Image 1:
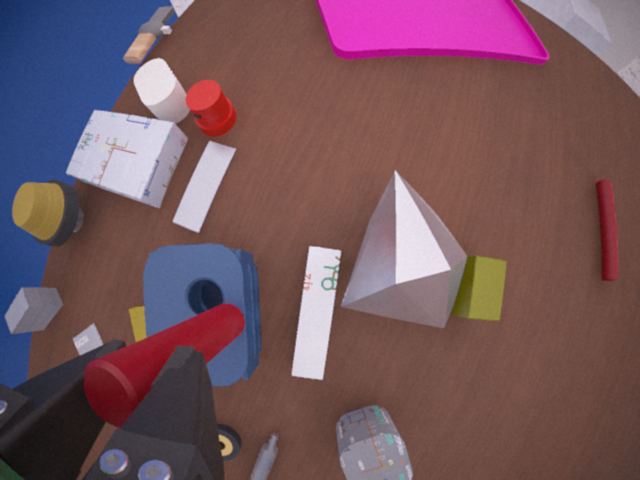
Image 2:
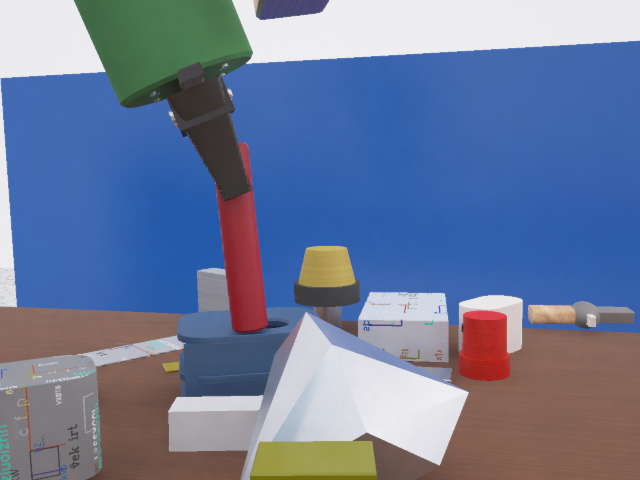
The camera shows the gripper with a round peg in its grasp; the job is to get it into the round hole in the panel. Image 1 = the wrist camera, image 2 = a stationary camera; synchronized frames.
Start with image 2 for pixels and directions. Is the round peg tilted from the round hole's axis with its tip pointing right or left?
right
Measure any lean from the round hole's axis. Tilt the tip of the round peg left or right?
Left
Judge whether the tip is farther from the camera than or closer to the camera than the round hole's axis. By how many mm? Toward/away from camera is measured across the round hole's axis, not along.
closer, 15.3 mm
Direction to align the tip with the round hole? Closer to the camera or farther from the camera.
farther
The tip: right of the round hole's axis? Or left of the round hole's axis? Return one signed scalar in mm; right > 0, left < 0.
-10.5
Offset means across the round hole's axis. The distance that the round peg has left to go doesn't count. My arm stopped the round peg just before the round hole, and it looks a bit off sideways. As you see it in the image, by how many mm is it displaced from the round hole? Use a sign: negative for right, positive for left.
+10.5 mm
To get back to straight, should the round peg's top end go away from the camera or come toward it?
Toward
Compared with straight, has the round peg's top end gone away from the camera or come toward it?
Away
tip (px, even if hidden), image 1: (228, 320)
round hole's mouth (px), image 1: (203, 298)
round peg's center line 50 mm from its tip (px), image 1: (187, 346)
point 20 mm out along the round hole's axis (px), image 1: (189, 301)
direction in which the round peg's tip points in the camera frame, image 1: [0.03, 0.05, 1.00]
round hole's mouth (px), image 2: (269, 323)
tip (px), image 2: (250, 328)
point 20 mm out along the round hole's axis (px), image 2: (268, 288)
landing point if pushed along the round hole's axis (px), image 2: (250, 330)
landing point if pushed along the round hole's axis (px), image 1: (229, 320)
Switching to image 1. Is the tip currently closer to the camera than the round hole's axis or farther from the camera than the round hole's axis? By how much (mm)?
closer, 10.6 mm
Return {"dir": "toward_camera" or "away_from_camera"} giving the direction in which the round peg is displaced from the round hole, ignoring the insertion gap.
{"dir": "toward_camera"}
